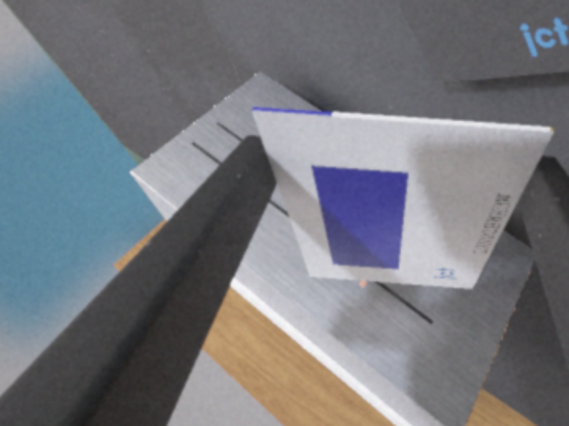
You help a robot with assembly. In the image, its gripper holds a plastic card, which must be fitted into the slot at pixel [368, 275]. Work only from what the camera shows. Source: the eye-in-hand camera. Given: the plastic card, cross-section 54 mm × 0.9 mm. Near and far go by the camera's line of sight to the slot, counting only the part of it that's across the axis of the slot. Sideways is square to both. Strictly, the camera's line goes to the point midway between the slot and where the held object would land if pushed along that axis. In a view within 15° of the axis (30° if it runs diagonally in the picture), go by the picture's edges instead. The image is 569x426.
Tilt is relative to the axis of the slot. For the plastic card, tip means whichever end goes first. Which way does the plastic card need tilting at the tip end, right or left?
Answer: Left

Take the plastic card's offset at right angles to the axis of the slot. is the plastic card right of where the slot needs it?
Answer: yes

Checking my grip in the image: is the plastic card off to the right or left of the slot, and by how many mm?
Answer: Right, 8 mm

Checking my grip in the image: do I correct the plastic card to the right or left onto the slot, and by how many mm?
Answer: Left, 8 mm

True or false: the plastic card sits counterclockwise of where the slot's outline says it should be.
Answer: True.

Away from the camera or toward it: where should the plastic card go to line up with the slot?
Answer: Away from it
